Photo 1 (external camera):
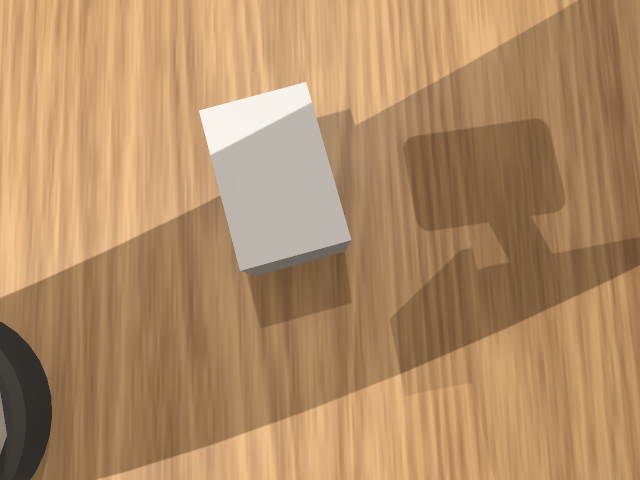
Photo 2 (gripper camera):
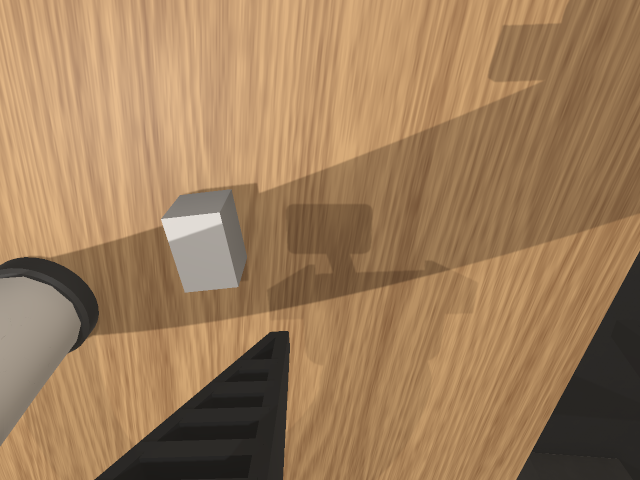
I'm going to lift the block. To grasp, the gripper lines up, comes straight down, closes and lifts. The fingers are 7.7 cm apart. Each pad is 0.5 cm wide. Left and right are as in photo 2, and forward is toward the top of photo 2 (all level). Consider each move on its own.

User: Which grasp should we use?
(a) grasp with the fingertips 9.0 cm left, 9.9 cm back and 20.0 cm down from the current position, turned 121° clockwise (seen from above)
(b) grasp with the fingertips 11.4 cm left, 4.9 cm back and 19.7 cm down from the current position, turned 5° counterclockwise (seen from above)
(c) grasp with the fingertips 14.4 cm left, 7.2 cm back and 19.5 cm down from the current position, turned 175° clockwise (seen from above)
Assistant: (b)

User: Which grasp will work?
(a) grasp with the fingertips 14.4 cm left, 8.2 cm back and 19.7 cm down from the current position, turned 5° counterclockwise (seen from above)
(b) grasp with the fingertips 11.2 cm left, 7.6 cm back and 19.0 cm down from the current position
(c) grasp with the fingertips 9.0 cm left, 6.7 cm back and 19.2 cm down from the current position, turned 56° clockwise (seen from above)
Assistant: (b)

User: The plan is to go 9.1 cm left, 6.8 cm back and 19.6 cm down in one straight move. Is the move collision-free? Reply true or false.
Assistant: false
